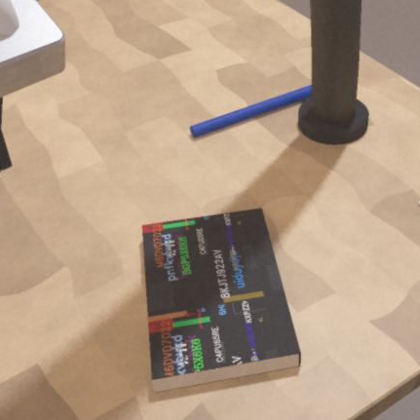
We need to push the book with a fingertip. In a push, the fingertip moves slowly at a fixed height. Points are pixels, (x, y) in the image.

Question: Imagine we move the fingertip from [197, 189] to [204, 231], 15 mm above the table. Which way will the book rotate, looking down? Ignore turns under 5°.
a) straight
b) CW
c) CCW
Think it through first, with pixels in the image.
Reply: In the image, it goes mostly down.
The center of mass is at [214, 289].
The push's line passes through the center of mass.
Pushing down, through the center of mass, slides it with almost no turn.
Answer: a
